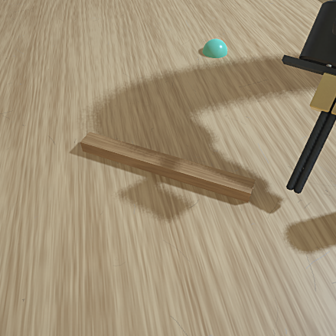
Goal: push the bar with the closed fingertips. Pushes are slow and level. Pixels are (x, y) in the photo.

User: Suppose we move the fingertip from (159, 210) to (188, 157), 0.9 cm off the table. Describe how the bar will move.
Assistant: It slides, and turns counterclockwise by about 25° (seen from above).
